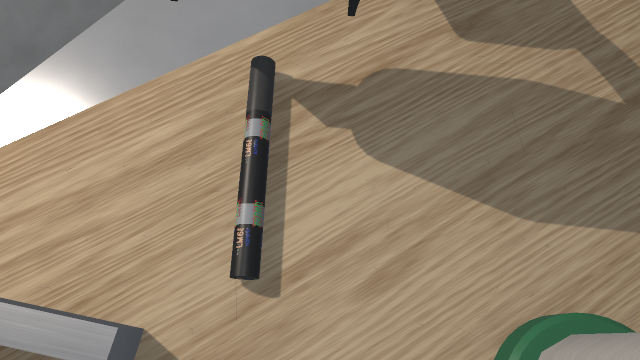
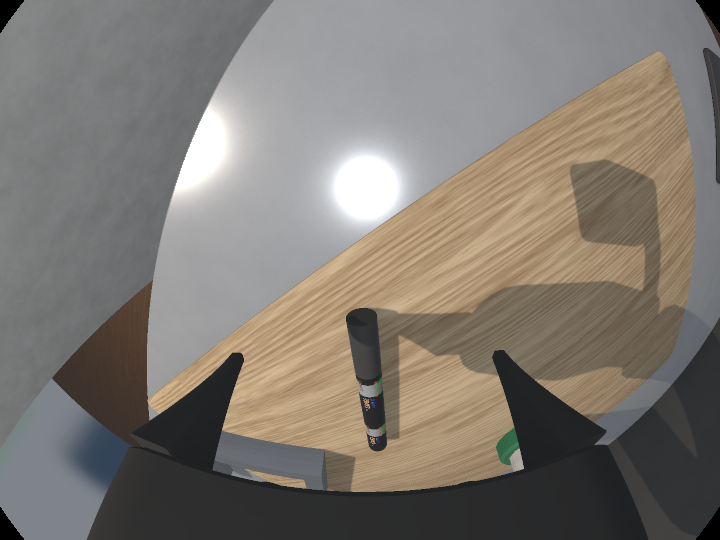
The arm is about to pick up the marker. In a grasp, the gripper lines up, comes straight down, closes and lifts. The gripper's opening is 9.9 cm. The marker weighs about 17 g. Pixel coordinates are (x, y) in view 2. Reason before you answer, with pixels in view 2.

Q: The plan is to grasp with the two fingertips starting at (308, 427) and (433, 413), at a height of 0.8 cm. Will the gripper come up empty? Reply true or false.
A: Way in: clear.
The fingers overlap it by 0.9 cm from their tips.
Width at the pads: 1.6 cm
Once gripped, the pads press on it about 10° from head-on.
Weight: about 17 g
Center of mass: (371, 398), 3.4 cm horizontally from the middle of where it's gripped
The pads can hold that.
Answer: false
